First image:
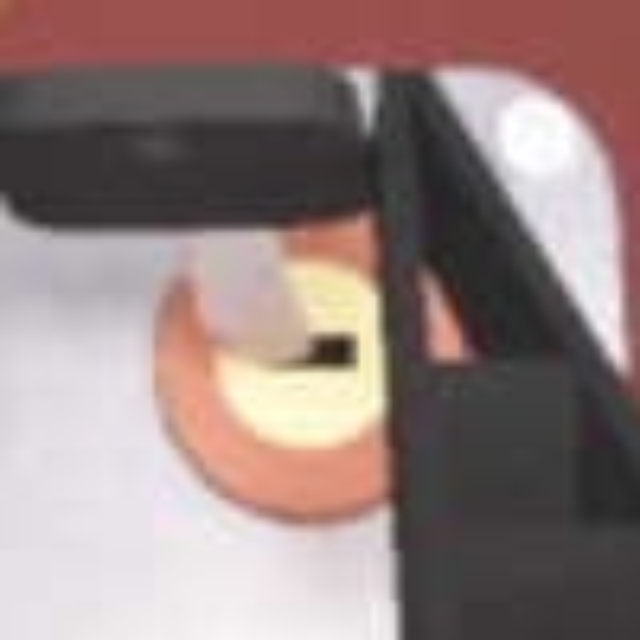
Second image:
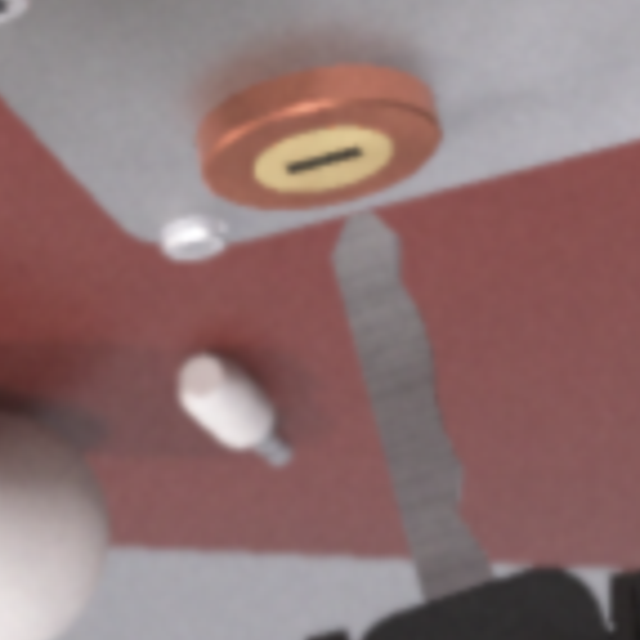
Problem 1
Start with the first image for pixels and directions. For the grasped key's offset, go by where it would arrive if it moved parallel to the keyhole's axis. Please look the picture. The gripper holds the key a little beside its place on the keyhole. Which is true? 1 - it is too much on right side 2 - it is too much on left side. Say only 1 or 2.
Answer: 2

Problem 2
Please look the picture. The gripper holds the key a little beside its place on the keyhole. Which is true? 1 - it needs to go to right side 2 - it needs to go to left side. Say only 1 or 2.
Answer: 1

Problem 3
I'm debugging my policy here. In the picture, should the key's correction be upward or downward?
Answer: Upward

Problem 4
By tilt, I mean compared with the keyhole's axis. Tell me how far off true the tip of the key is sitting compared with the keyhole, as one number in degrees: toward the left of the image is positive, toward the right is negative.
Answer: -4°
